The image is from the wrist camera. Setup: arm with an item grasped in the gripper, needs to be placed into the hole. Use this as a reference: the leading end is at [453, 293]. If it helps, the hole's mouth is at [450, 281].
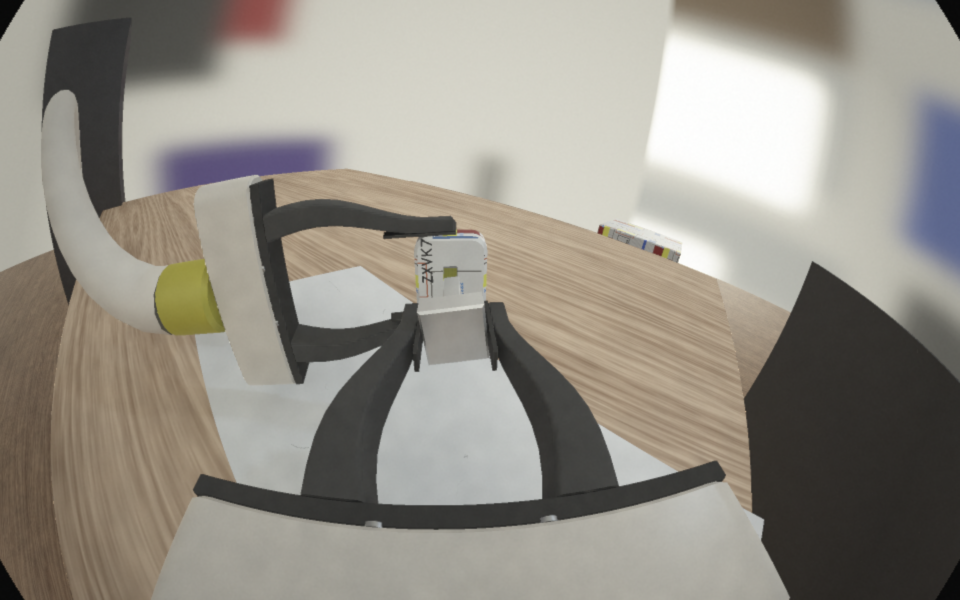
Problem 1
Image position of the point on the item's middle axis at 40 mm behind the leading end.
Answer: [454, 336]
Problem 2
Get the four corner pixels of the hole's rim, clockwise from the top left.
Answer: [442, 266], [457, 266], [457, 296], [443, 296]
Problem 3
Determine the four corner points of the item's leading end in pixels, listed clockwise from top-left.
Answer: [445, 278], [457, 277], [461, 307], [449, 309]
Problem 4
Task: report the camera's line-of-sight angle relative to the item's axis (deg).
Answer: 25 degrees
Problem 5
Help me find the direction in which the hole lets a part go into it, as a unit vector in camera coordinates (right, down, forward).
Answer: [-0.07, -0.45, 0.89]
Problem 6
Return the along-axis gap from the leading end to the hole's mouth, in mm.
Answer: 22 mm
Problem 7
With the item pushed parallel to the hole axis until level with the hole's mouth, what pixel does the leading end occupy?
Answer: [453, 276]
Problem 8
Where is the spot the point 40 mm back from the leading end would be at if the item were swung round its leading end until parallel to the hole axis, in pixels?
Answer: [454, 336]
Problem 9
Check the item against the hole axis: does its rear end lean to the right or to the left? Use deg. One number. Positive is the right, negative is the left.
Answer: 0
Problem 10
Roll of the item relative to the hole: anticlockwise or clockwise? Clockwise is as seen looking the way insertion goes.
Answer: anticlockwise
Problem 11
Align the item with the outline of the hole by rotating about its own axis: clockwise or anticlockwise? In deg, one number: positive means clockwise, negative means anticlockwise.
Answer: 7
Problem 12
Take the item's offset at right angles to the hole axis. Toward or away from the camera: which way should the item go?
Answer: Away from the camera
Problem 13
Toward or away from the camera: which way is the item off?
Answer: Toward the camera
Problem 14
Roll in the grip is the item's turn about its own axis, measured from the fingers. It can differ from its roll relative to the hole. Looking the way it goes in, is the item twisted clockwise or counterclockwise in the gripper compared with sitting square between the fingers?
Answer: It's twisted counterclockwise in the gripper.
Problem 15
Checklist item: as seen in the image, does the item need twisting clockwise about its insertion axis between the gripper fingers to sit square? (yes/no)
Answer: Yes
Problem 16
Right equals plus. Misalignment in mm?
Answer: 2 mm
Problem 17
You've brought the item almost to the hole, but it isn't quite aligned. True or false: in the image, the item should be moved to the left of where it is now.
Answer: True
